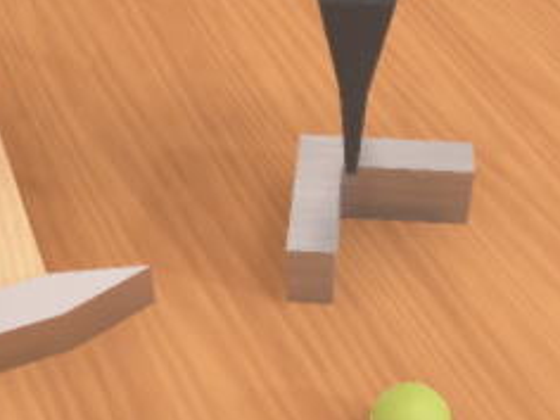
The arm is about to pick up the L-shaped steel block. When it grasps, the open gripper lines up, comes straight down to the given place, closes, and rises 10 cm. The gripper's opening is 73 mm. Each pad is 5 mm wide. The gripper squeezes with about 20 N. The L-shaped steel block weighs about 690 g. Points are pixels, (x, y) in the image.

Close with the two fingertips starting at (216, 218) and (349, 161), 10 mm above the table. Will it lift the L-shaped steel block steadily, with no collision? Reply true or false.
false
